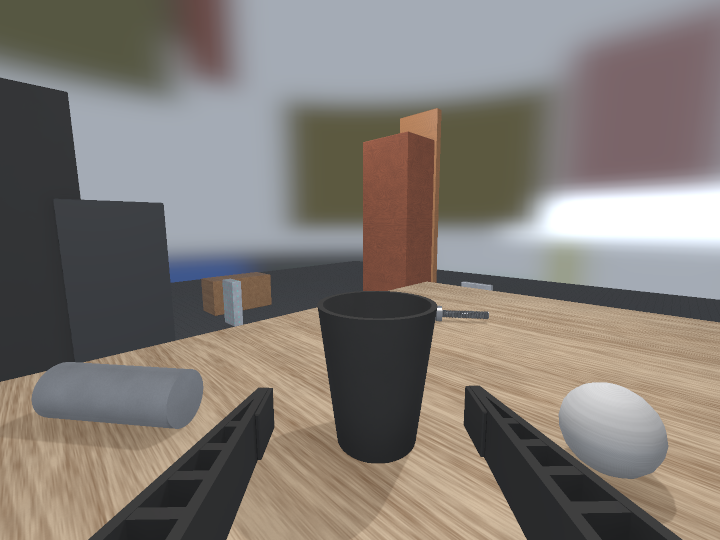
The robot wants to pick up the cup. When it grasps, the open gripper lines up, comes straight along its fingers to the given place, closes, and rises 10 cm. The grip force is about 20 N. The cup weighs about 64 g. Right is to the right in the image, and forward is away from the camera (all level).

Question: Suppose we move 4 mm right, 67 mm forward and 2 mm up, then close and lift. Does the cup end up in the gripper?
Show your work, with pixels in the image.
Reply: Open fingertips: (308, 343) and (435, 342)
Their height above the table: 70 mm
Way in: clear.
The fingers overlap it by 24 mm from their tips.
Width at the pads: 66 mm
Once gripped, the pads press on it about 20° from head-on.
Weight: about 64 g
Center of mass: (376, 374)
The pads can hold that.
Answer: Yes
